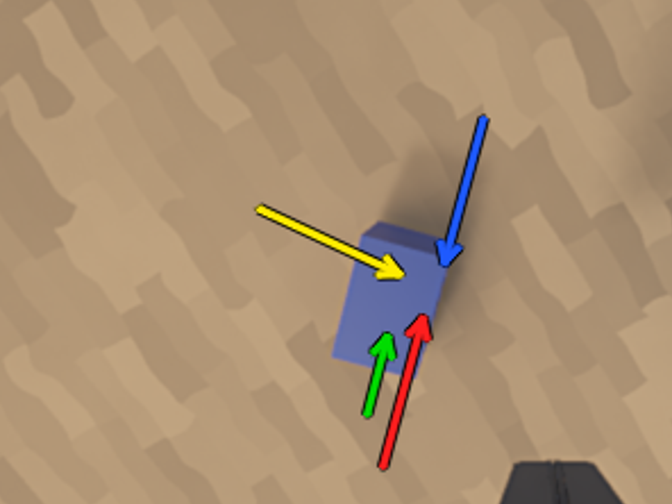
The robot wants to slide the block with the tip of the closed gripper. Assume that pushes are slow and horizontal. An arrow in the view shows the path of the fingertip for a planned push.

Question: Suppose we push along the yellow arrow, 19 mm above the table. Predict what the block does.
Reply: It slides, and turns clockwise by about 45° (seen from above).
